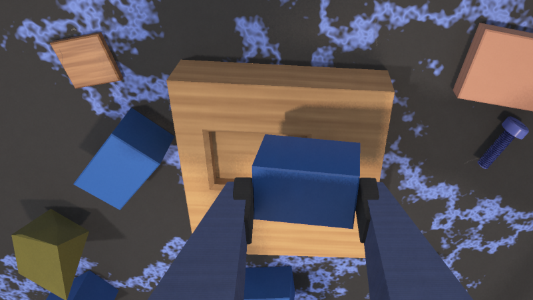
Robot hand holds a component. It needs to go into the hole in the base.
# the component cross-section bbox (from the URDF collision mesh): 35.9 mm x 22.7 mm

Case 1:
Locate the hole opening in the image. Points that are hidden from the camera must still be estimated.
[258, 163]
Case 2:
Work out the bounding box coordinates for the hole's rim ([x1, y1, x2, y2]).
[207, 133, 307, 190]
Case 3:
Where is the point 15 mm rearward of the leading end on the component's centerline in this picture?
[307, 185]
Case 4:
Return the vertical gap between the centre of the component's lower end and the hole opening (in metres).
0.0171
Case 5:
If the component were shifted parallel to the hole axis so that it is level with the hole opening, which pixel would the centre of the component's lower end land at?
[311, 140]
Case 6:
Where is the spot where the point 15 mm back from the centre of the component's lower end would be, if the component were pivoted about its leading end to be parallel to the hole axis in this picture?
[310, 187]
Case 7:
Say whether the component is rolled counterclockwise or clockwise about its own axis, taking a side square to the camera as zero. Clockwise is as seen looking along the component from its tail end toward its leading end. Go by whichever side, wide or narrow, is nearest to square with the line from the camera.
Counterclockwise
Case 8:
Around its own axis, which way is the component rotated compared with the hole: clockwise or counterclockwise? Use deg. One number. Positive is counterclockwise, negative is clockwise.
0
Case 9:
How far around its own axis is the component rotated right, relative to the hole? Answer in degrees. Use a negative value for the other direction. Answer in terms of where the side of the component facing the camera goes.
0
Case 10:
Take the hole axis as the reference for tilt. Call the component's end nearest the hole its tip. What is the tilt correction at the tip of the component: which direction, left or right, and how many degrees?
Left, 6°
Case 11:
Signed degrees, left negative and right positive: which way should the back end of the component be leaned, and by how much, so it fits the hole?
+6°
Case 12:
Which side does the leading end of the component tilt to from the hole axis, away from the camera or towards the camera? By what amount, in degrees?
3 deg away
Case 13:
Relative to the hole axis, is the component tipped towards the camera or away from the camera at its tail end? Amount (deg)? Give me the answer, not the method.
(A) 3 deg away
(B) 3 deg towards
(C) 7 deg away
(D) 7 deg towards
B
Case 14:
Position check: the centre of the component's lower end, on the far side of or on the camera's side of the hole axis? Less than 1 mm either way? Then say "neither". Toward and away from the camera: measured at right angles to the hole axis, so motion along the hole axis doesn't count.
Camera's side
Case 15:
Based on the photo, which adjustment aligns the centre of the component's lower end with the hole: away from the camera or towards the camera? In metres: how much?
0.0153 m away
